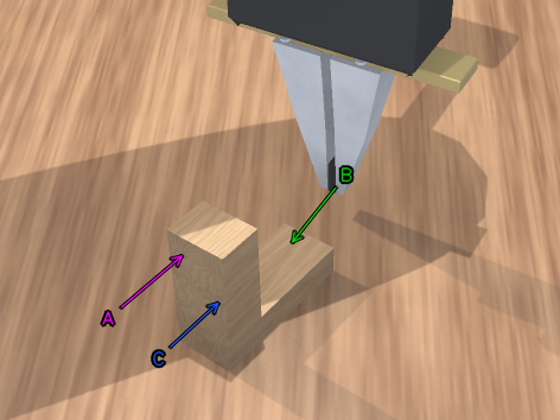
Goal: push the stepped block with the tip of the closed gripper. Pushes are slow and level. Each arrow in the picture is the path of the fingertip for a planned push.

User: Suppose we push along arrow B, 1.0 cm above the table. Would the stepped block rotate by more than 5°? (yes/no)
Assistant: no
